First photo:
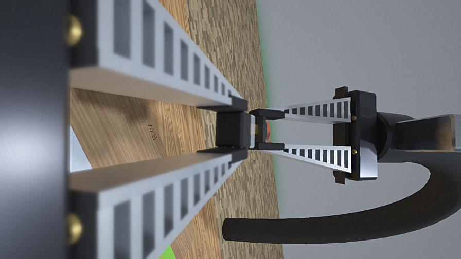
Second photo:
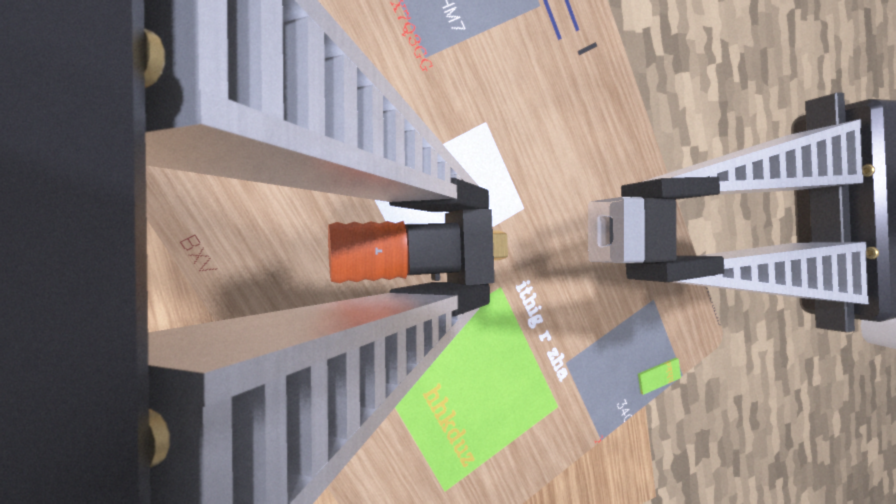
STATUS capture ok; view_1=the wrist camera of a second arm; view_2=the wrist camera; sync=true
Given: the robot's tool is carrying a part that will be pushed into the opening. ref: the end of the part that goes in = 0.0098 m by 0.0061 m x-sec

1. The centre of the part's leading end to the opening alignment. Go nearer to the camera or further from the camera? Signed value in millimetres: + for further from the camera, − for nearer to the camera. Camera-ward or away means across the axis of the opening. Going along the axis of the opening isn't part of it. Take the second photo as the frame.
-4
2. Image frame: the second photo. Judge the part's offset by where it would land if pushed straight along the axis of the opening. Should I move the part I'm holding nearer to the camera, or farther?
I should move it nearer.
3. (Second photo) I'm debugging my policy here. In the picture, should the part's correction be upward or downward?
Upward
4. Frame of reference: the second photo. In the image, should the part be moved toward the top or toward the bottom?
Top
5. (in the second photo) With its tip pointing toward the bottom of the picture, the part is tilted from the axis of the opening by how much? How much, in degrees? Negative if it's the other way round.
-2
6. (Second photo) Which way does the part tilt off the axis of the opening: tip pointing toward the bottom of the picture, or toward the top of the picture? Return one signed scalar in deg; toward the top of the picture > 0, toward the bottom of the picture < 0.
2
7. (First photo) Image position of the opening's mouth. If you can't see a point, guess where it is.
(242, 131)
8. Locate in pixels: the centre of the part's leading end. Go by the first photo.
(252, 128)
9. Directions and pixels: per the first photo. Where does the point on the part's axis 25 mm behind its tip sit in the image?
(260, 130)
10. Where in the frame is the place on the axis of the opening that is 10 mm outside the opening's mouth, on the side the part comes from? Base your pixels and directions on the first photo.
(246, 132)
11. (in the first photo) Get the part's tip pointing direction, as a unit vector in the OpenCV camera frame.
[-0.38, -0.04, -0.92]
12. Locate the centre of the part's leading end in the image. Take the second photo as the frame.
(503, 245)
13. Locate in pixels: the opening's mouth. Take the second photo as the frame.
(605, 230)
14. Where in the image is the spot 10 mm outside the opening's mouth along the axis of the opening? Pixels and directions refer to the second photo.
(581, 230)
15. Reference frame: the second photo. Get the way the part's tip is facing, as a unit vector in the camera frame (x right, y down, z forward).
[0.93, -0.05, 0.36]
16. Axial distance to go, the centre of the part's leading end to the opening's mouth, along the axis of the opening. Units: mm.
37 mm
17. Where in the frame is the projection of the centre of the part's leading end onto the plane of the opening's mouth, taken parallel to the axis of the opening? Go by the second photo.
(596, 244)
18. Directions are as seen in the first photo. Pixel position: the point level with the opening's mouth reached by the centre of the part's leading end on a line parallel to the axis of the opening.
(236, 124)
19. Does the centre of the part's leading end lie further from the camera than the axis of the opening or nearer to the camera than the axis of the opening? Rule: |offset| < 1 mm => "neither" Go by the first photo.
Further
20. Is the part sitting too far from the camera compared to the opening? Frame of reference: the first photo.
Yes
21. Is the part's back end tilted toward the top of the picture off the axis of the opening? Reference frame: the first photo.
Yes
